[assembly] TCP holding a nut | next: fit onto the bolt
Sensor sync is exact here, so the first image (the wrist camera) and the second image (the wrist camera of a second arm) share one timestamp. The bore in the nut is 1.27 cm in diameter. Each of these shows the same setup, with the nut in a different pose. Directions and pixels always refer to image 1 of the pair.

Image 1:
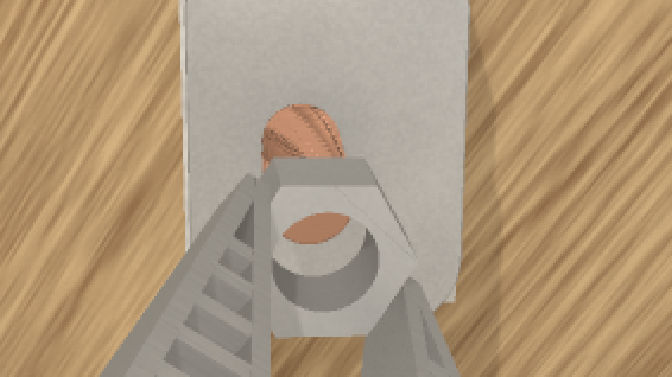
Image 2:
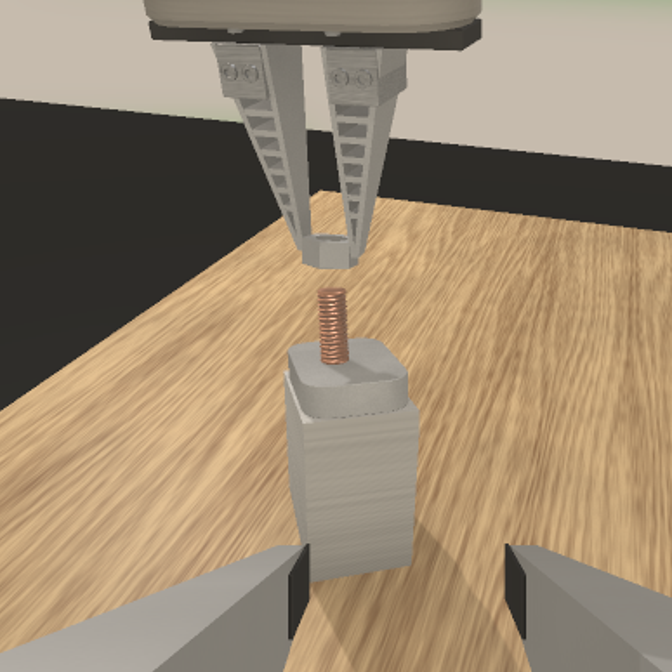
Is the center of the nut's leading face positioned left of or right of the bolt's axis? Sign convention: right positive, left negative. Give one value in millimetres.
0
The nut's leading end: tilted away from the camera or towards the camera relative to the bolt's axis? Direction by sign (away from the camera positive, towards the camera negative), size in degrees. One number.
-3
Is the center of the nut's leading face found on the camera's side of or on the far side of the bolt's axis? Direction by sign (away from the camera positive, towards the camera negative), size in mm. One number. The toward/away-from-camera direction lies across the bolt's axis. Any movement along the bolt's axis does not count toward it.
0
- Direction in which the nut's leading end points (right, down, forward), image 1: [-0.14, -0.33, 0.93]

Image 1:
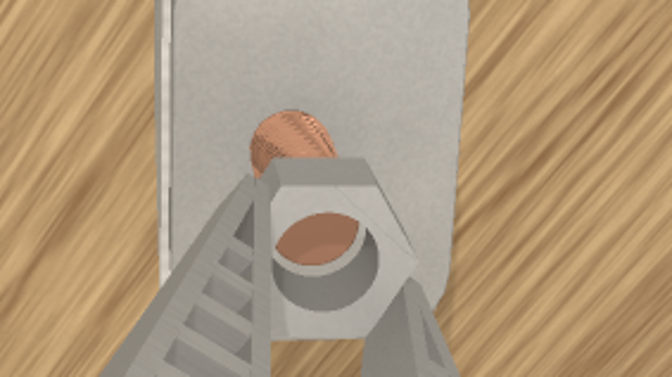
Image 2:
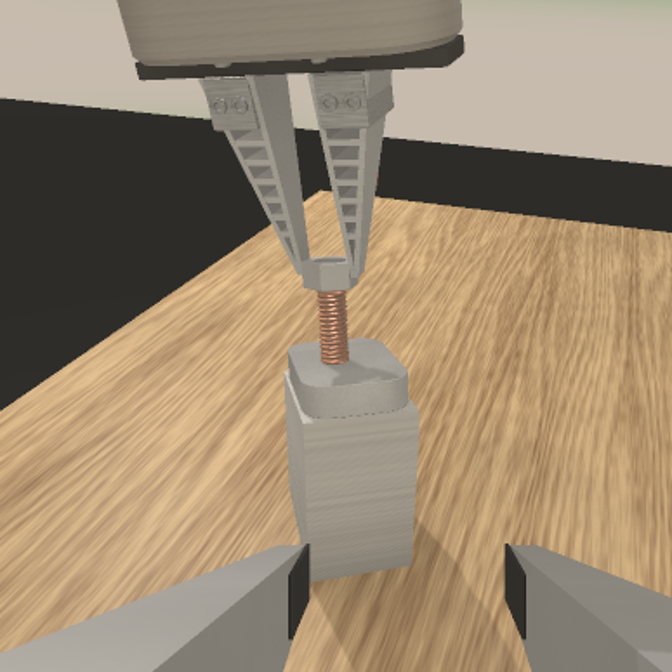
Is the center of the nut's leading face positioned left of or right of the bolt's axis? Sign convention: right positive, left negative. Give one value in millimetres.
0
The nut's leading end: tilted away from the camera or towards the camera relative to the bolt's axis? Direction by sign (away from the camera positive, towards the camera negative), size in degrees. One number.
0
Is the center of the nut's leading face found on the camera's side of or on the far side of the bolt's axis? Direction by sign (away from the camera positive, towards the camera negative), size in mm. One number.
0
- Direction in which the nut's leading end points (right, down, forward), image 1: [-0.14, -0.33, 0.93]

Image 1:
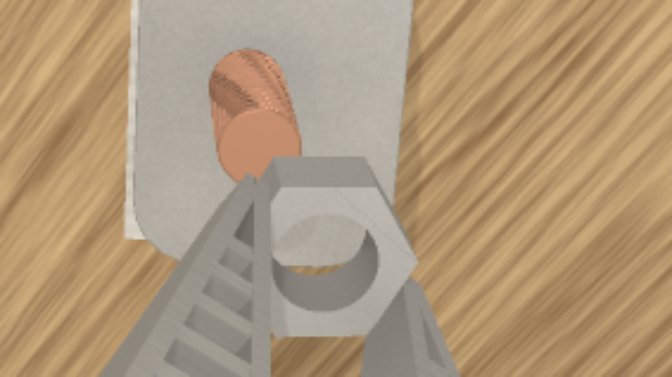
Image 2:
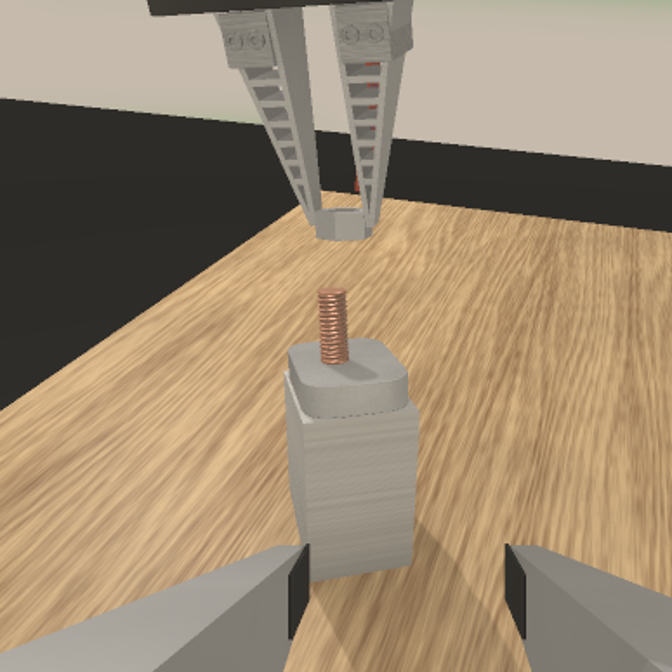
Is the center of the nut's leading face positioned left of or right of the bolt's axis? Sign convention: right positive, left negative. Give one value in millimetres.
5
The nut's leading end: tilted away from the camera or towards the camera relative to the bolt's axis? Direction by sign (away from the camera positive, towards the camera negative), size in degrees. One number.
0
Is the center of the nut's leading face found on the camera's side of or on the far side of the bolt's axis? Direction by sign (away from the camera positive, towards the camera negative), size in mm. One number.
4
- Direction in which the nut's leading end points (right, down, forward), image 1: [-0.13, -0.35, 0.93]

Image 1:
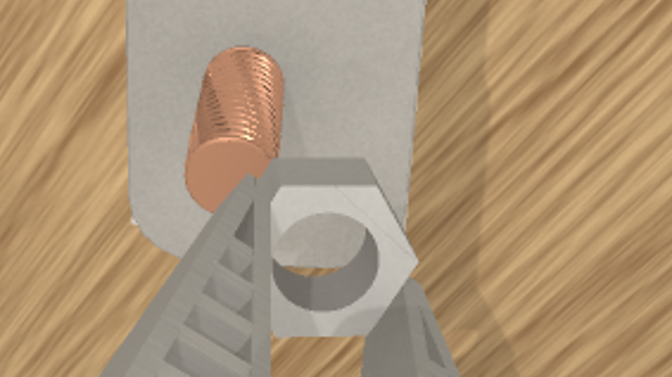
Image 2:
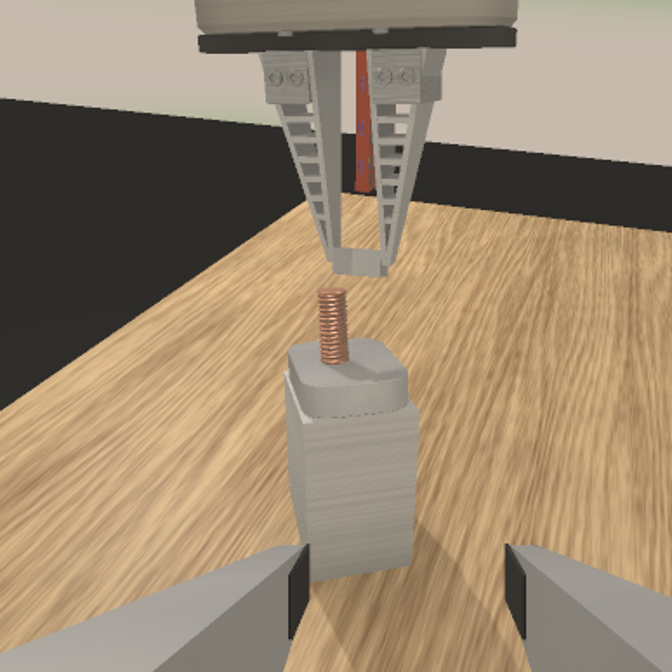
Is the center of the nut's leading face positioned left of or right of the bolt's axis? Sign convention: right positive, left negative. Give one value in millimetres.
11
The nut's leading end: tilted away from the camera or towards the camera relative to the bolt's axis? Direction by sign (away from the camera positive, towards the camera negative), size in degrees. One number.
8
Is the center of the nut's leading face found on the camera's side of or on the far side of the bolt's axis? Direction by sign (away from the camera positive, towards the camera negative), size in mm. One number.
3
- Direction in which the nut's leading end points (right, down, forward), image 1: [-0.14, -0.33, 0.93]

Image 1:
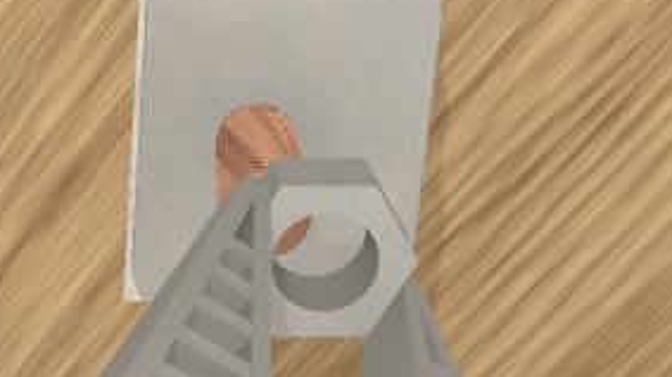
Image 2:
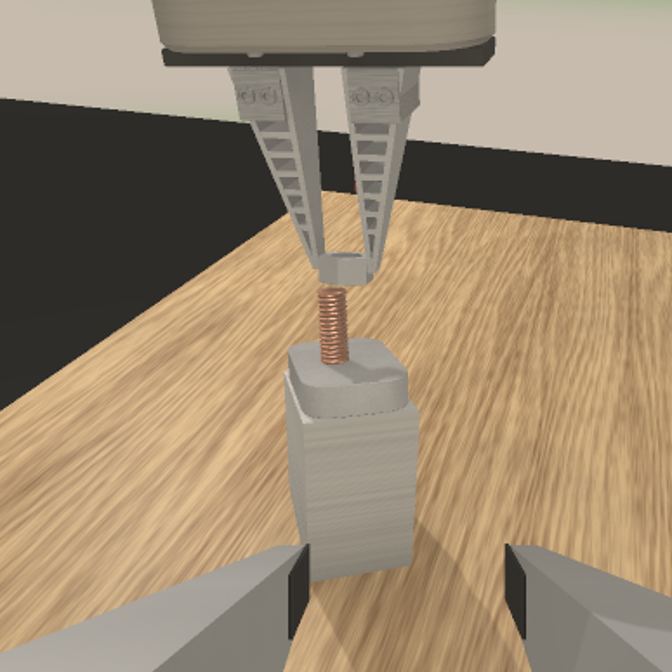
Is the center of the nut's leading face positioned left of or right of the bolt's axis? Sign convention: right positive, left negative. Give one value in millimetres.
6
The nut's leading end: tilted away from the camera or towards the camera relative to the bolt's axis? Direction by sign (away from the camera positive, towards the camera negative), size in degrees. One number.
-1
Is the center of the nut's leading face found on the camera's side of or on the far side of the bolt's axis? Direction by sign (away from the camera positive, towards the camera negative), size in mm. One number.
2
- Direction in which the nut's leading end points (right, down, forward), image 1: [-0.14, -0.33, 0.93]

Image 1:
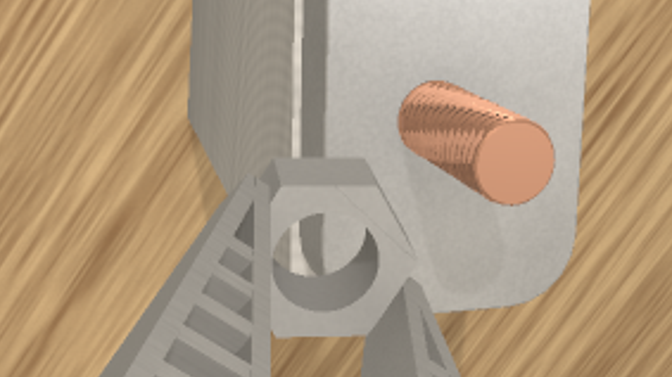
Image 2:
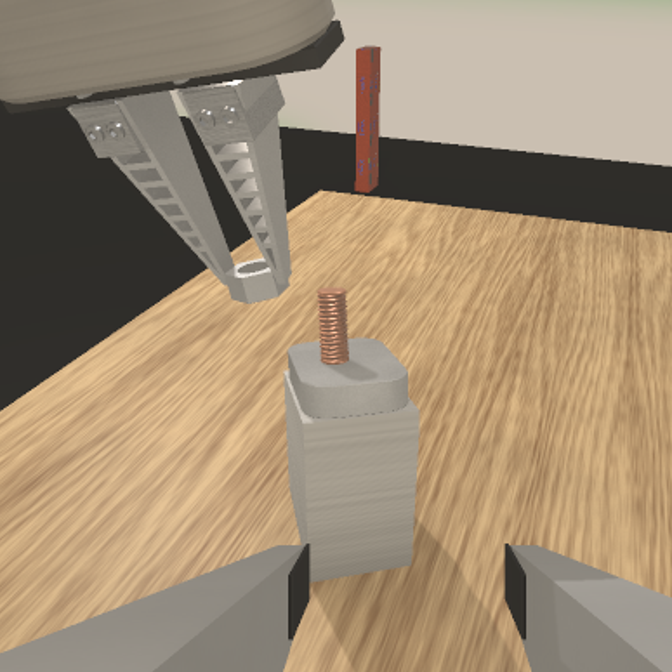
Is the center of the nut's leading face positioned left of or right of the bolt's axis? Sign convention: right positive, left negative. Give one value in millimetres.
-28
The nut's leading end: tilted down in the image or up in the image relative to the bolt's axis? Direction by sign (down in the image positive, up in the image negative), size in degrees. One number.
-6
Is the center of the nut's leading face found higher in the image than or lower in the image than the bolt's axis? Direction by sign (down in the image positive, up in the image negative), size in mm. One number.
6
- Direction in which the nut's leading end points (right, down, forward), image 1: [-0.14, -0.33, 0.93]
